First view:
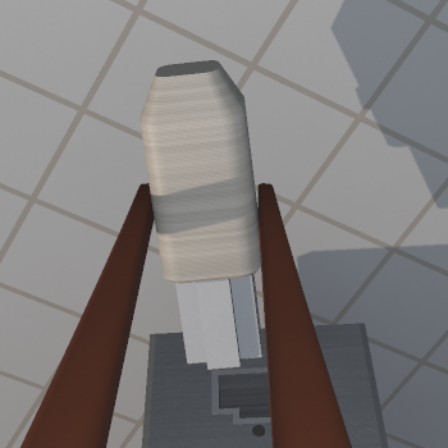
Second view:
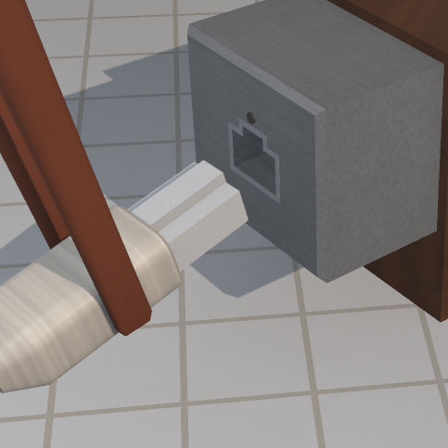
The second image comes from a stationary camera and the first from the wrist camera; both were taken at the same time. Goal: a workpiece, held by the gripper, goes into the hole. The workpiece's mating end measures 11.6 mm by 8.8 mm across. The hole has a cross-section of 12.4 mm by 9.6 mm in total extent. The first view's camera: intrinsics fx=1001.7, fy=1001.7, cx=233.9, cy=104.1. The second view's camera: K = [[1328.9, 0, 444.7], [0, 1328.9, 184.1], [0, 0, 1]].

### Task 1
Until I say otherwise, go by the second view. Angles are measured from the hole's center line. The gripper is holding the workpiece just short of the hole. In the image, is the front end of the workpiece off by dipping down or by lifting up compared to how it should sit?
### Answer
up
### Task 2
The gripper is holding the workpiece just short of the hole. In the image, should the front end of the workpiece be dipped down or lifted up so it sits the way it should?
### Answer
down
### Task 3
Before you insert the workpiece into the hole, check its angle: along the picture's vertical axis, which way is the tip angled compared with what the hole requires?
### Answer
Up
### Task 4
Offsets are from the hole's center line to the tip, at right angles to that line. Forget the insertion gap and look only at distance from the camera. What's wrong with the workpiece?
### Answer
Too close to the camera.
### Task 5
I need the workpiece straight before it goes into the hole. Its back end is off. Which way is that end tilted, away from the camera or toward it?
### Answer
Away from the camera.
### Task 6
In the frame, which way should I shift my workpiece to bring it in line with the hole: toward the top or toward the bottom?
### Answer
top
